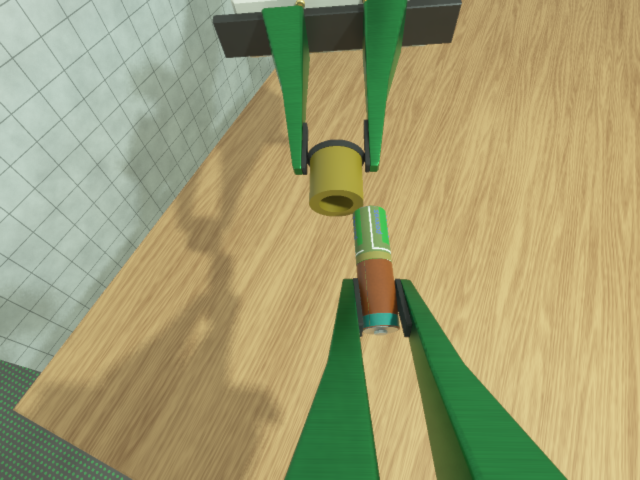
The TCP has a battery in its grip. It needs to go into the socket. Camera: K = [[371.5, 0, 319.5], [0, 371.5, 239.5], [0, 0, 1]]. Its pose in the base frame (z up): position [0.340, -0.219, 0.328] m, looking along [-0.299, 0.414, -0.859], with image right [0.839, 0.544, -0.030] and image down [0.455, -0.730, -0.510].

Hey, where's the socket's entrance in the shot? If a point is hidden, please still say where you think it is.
[336, 204]
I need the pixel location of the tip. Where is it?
[369, 213]
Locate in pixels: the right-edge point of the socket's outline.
[353, 203]
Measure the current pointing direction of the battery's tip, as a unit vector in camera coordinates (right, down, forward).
[-0.03, -0.90, 0.44]
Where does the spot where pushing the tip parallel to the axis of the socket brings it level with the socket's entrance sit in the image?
[368, 205]
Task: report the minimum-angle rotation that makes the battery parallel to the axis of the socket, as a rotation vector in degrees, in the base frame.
[2, 2, -2]
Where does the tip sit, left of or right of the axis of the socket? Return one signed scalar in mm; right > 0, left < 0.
14
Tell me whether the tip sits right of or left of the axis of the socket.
right
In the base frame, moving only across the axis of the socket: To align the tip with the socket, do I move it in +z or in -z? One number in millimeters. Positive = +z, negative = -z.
1
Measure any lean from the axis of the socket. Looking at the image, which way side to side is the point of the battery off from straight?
Left
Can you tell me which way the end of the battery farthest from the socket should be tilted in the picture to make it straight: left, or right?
Left
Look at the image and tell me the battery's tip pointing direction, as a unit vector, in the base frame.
[-0.56, 0.82, 0.08]
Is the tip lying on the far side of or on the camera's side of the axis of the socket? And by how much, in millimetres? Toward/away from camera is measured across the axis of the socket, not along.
far side, 2 mm
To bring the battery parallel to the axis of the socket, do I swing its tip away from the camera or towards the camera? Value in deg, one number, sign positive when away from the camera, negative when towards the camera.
-2
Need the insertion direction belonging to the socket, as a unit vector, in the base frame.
[-0.53, 0.84, 0.12]
